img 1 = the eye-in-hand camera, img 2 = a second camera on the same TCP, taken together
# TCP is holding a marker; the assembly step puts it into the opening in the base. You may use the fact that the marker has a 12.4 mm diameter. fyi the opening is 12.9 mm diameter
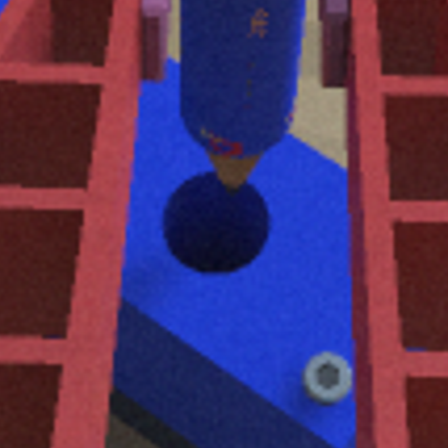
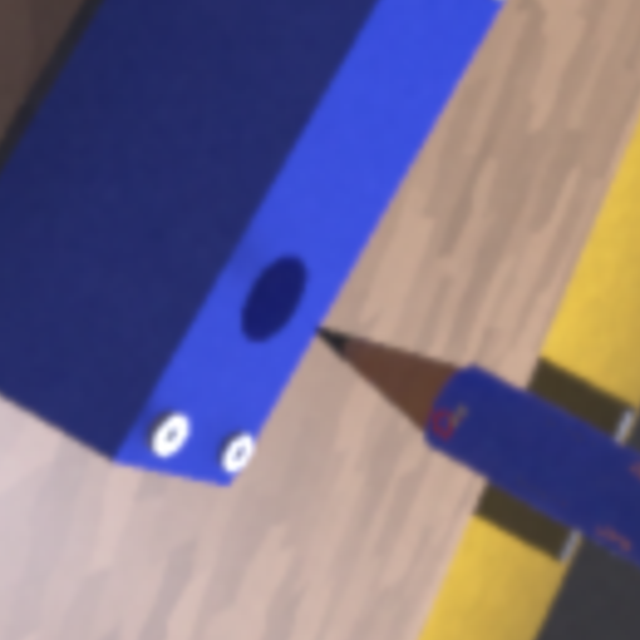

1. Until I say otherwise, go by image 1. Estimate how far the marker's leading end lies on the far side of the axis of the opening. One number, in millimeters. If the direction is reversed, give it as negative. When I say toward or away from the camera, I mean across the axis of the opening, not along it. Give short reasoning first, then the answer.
Image 1: leading end at [232, 190], opening at [215, 222]
Image 2: leading end at [317, 330], opening at [274, 298]
Let g be the gap along the axis, d the offset away from image 1's camera, and s the offset to the right in image 1
s ≈ 1.8 mm
In image 1 it looks 3.5 mm out along the axis: 0.4 g + 0.92 d - 0.01 s = 3.5
In image 2 it looks 6.6 mm out along the axis: 0.87 g + 0.41 d + 0.27 s = 6.6
Solving: g = 6.6 mm, d = 1.0 mm
Final answer: 1.0
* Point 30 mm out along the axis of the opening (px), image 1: [218, 103]
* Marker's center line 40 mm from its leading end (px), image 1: [241, 18]
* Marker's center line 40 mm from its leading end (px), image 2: [572, 472]
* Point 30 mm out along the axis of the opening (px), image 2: [464, 401]
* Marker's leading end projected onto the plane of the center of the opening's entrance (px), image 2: [277, 308]
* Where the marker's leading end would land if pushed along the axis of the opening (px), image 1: [231, 214]
